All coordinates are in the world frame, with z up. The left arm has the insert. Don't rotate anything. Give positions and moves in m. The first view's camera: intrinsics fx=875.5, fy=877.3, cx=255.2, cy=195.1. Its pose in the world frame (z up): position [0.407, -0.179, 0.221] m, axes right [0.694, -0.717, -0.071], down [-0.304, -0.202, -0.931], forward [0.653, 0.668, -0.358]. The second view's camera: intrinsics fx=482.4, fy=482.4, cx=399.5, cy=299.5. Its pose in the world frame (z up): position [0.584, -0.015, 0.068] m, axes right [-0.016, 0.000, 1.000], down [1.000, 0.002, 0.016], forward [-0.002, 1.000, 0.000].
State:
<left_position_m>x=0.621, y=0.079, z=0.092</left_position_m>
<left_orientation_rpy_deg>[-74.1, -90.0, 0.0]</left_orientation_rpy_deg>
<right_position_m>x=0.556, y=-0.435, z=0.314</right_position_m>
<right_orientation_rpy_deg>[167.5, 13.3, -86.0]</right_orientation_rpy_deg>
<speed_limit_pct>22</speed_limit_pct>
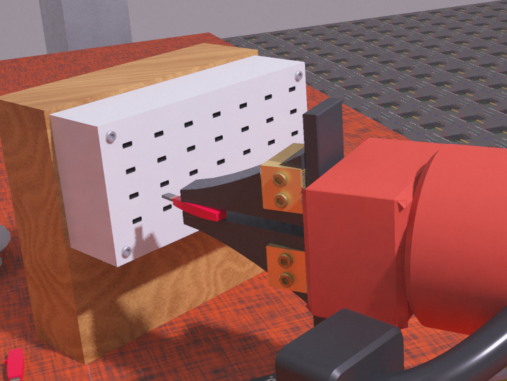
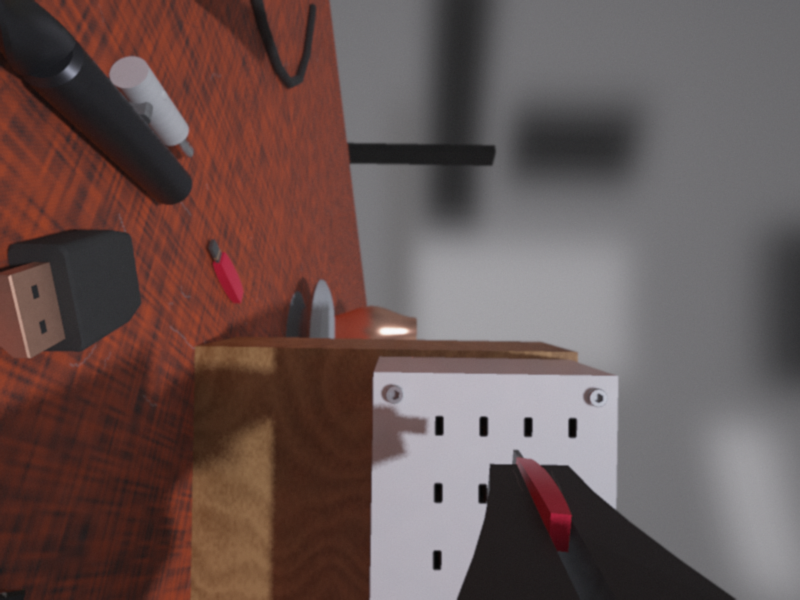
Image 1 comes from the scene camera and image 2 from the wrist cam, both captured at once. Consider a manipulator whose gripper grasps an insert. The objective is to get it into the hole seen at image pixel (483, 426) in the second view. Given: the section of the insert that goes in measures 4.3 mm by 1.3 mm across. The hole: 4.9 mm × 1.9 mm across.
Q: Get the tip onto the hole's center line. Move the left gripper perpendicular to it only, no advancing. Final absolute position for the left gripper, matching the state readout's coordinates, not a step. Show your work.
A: Now at x=0.621, y=0.079, z=0.092
Move by x=-0.002, y=0.000, z=-0.004
x: 0.621 - 0.002 = 0.619
y: 0.079 + 0.000 = 0.079
z: 0.092 - 0.004 = 0.088
=> x=0.619, y=0.079, z=0.088
